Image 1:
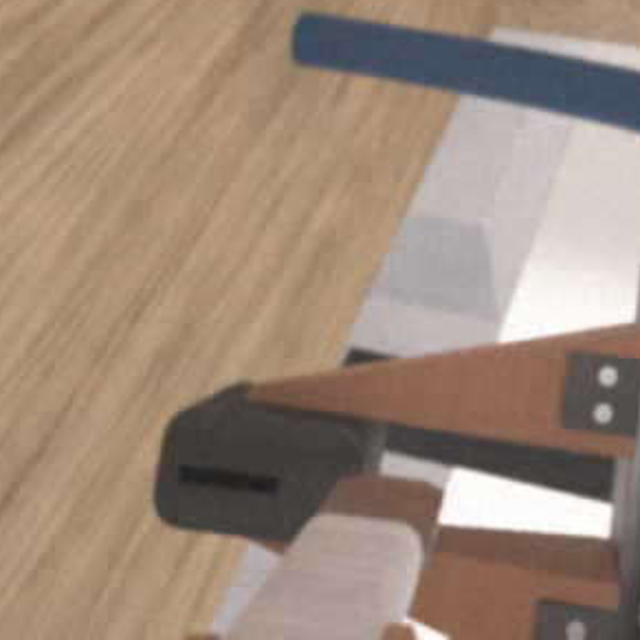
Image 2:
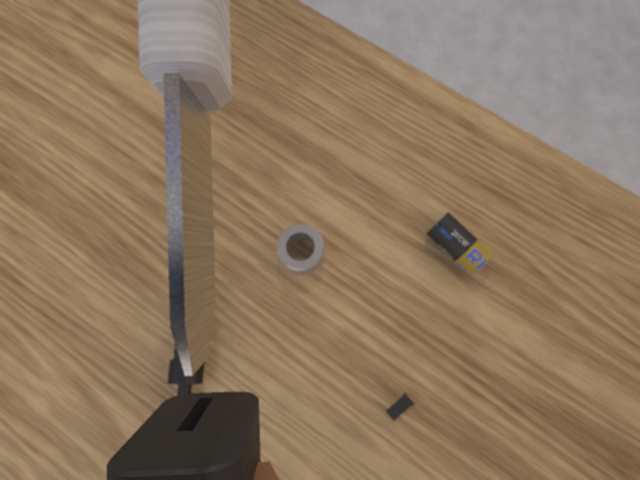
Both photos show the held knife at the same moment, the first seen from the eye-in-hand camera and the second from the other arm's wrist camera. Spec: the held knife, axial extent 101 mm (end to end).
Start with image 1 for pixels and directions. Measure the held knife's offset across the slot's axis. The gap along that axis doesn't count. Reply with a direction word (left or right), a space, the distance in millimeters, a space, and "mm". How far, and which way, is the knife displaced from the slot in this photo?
right 39.5 mm
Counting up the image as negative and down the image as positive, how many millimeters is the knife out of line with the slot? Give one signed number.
-5.1 mm
